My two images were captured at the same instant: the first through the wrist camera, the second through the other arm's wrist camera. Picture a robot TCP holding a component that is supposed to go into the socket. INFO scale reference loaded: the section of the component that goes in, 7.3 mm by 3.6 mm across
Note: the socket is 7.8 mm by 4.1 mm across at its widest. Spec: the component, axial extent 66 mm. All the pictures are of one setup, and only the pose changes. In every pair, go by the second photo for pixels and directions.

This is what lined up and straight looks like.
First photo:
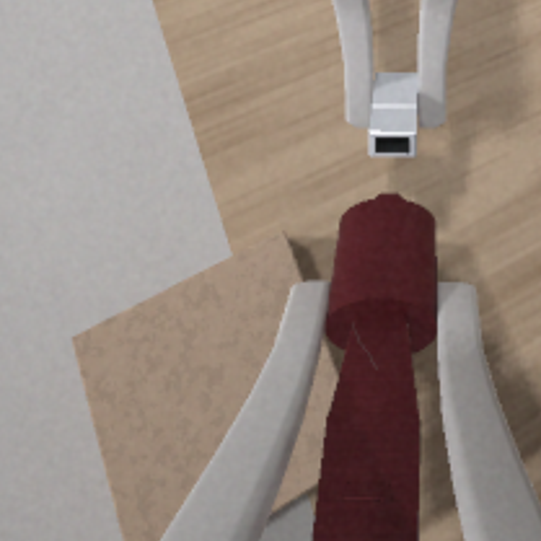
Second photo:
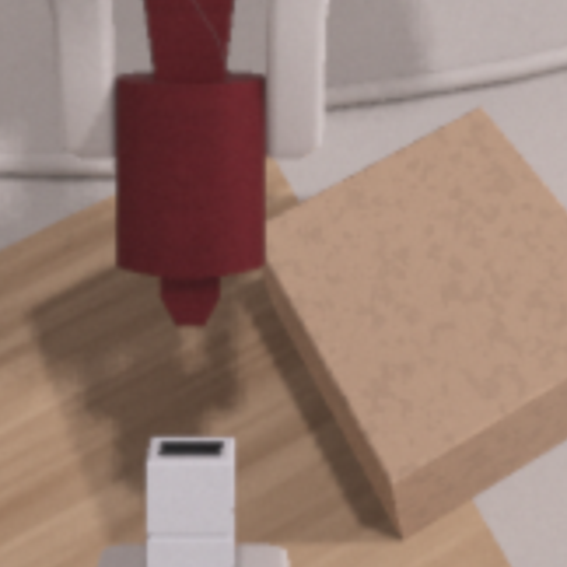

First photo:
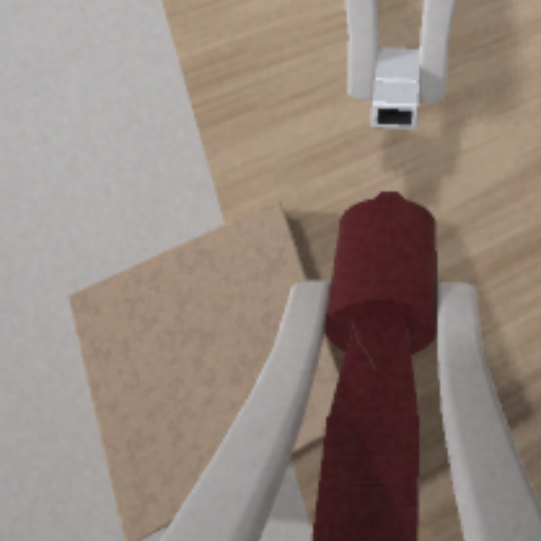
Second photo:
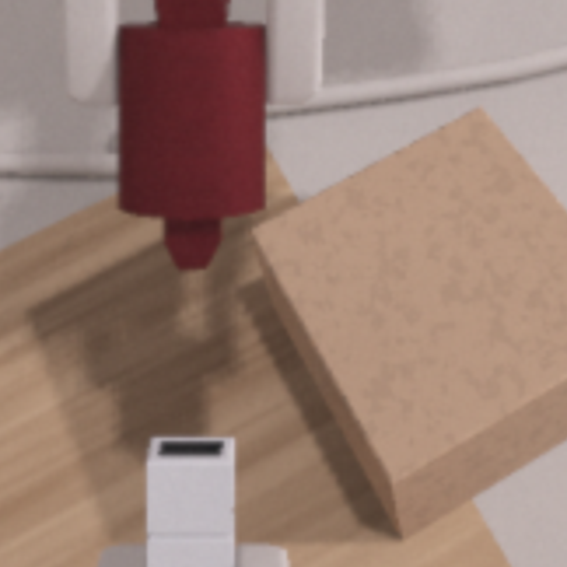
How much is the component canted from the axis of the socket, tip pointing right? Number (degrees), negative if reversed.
0
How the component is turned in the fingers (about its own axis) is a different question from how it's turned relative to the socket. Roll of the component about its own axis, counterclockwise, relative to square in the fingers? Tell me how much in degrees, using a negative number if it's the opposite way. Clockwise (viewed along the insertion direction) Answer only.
0
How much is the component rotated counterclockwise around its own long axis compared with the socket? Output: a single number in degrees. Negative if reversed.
3
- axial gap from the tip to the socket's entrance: 21.4 mm

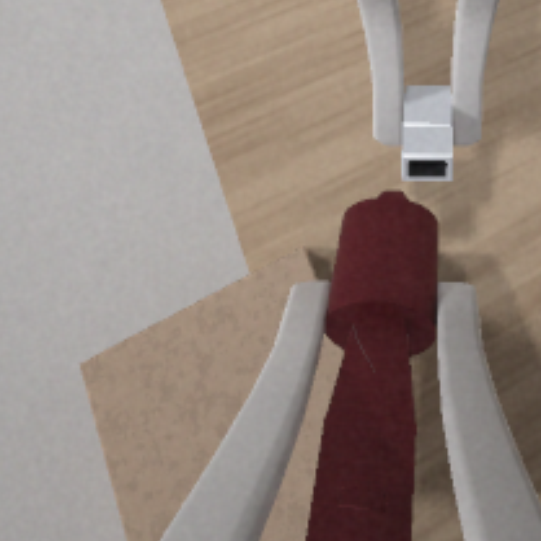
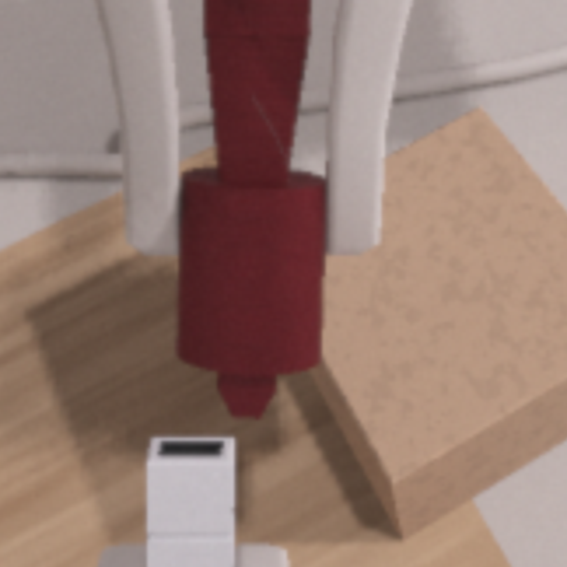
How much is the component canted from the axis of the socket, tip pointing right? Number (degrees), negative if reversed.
-2
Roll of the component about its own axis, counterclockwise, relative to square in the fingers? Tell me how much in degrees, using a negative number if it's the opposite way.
-4
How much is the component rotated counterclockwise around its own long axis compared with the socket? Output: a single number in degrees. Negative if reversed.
-4
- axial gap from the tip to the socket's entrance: 2.2 mm

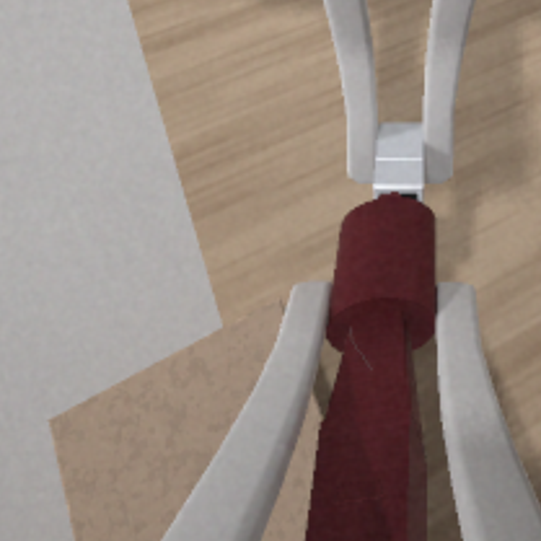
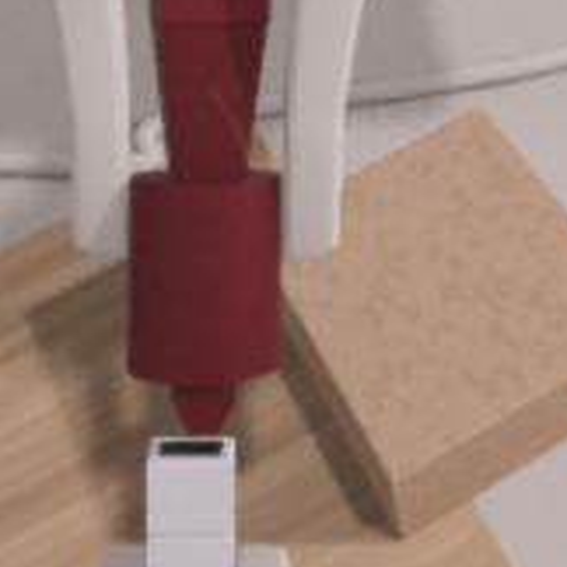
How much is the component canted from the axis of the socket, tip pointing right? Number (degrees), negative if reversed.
-1
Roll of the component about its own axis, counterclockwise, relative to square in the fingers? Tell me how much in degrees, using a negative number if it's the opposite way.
13
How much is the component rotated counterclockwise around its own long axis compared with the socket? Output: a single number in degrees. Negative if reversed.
13
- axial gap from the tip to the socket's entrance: 3.8 mm
